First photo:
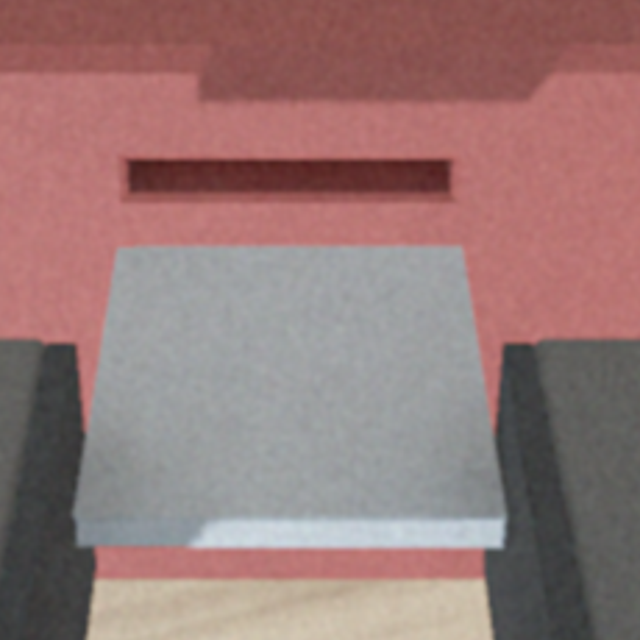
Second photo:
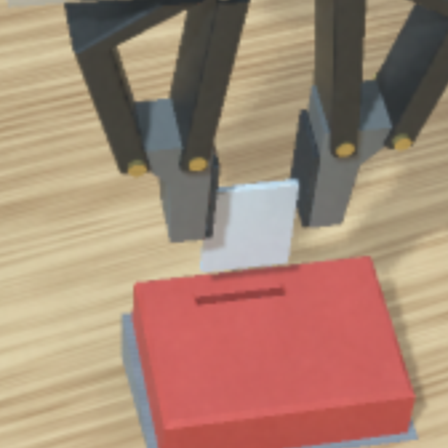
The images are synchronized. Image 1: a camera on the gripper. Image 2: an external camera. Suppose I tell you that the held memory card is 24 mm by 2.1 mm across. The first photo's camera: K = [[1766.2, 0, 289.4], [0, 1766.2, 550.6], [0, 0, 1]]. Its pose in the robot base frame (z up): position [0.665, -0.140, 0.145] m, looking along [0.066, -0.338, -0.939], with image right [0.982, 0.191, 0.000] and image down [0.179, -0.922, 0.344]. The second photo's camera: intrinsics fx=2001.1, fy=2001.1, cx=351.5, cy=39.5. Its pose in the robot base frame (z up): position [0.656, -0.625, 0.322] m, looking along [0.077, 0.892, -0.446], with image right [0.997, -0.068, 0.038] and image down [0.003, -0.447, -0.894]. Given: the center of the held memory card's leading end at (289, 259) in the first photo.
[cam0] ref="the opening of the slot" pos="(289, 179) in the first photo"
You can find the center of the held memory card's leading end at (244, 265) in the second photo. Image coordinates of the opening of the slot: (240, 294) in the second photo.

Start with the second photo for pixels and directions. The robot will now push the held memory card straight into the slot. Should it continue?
Yes. It's lined up and straight, so guide it straight in.
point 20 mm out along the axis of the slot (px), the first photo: (289, 311)
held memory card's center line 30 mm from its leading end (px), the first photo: (289, 512)
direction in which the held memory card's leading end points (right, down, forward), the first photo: [0.00, -0.61, 0.79]
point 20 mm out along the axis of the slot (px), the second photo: (246, 247)
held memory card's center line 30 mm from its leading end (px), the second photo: (252, 191)
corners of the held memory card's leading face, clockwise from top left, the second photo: (200, 267), (286, 257), (287, 263), (201, 272)
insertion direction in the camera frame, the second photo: [-0.11, 0.72, 0.68]
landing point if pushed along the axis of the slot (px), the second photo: (240, 294)
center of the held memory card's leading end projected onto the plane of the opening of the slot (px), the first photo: (289, 179)
